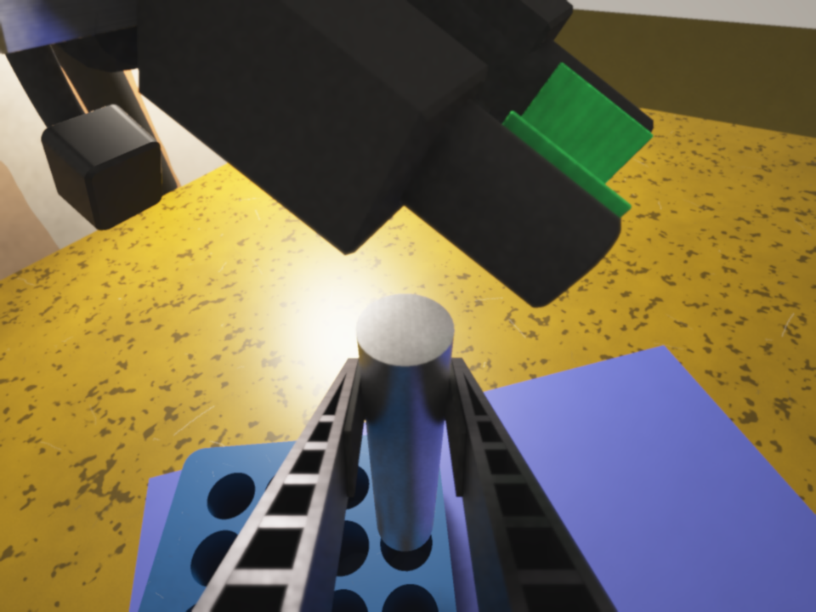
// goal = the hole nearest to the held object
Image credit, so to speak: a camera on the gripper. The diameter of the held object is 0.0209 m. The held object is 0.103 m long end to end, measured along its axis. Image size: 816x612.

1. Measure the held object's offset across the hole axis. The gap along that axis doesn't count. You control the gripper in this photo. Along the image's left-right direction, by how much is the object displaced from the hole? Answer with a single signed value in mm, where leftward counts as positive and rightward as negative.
-0.9 mm

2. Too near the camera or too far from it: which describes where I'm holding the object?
Too near the camera.

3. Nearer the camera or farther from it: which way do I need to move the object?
Farther from it.

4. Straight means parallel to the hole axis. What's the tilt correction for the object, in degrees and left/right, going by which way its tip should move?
4° right

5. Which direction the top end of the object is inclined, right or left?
It is inclined to the right.

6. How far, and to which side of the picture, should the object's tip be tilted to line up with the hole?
4° to the right
